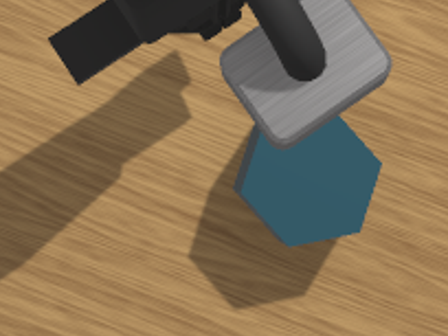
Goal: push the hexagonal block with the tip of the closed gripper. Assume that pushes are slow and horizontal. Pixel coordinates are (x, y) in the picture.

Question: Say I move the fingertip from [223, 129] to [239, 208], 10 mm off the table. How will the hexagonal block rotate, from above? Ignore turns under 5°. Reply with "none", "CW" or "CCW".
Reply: CCW
